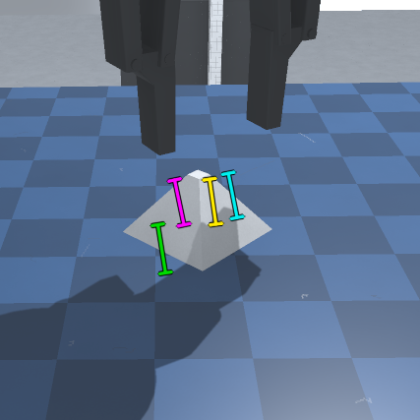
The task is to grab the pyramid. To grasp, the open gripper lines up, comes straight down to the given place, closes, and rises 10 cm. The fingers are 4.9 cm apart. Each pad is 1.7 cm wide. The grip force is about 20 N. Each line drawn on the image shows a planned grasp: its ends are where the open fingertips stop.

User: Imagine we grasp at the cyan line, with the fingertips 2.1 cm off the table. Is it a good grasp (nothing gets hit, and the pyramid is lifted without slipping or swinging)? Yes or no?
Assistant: No
